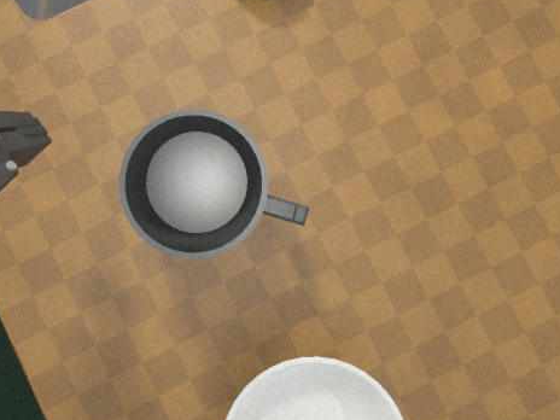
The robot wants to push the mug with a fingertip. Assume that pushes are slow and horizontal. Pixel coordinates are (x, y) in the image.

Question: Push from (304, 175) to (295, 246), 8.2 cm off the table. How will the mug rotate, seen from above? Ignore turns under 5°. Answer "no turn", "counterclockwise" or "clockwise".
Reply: clockwise
